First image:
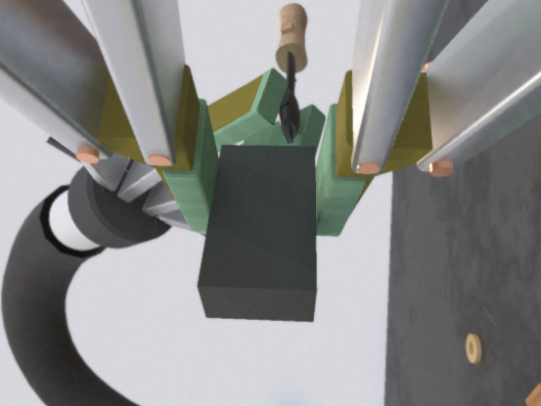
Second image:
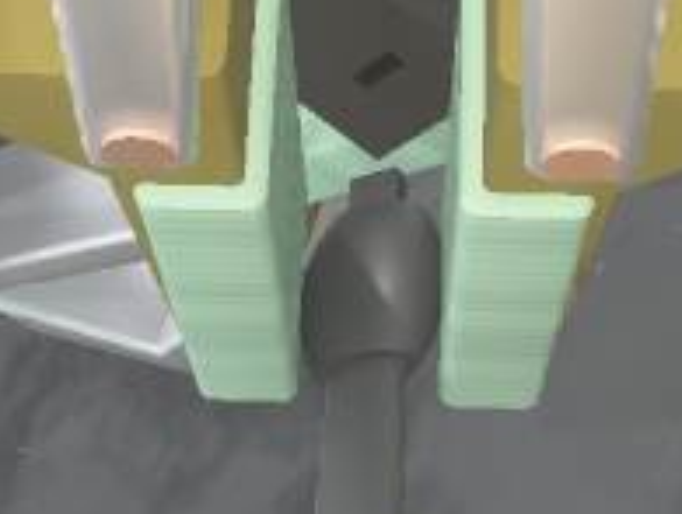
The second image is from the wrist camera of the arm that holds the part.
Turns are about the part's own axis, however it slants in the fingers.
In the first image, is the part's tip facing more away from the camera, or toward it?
toward
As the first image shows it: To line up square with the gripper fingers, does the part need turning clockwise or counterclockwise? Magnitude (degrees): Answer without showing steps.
counterclockwise, 25°
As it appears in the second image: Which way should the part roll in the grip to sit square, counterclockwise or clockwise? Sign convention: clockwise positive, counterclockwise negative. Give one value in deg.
25
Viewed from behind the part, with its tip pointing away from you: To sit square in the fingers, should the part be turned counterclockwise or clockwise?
clockwise
